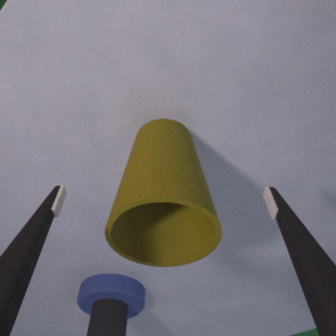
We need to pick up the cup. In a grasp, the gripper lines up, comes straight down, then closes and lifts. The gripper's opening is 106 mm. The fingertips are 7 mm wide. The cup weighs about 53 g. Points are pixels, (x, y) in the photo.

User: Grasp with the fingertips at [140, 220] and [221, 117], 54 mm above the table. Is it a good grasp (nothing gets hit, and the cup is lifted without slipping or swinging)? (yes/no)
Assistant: yes
